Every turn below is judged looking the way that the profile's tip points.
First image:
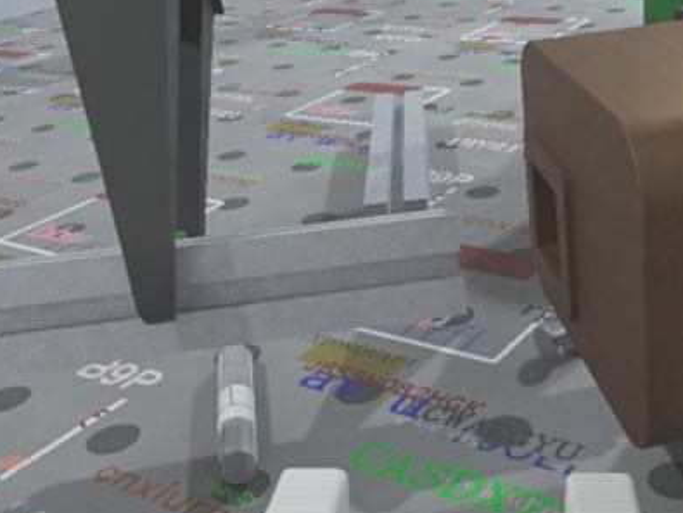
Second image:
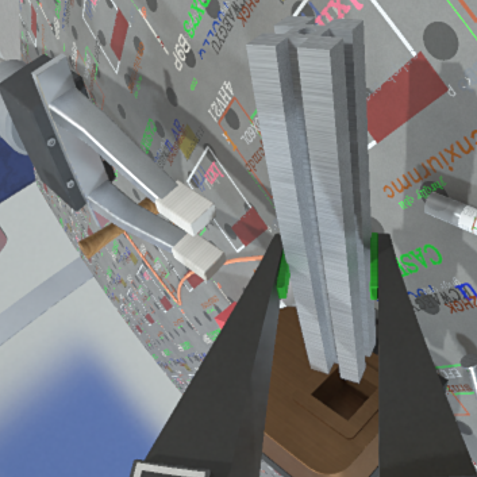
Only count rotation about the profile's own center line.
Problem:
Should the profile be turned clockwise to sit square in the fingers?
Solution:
no

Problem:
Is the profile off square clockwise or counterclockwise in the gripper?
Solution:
clockwise

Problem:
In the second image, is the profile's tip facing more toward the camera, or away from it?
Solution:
away
